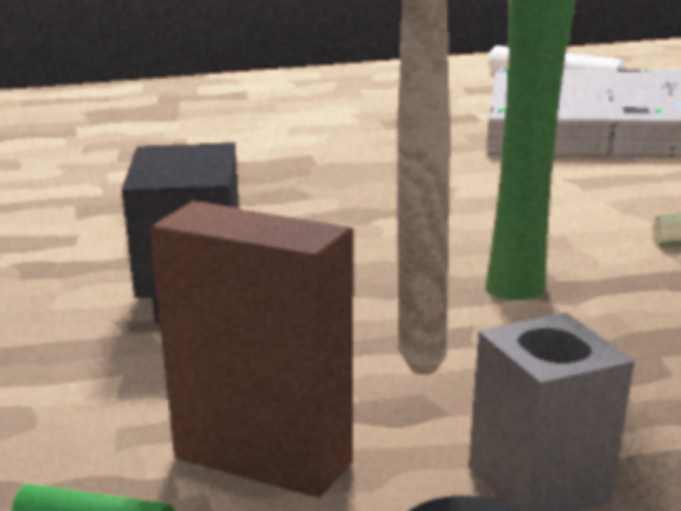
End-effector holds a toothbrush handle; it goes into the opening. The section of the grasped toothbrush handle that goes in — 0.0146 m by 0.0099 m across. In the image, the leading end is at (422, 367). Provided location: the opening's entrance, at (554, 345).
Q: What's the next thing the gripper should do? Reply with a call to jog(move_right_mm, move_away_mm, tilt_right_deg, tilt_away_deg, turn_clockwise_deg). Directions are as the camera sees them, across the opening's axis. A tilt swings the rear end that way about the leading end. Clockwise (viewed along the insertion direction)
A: jog(30.3, 18.2, 2, -3, -11)
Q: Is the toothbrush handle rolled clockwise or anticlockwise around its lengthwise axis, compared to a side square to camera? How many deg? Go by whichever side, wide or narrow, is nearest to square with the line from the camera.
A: 16 degrees anticlockwise
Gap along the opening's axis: 1.9 mm
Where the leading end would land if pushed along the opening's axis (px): (421, 374)
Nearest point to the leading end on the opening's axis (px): (555, 338)
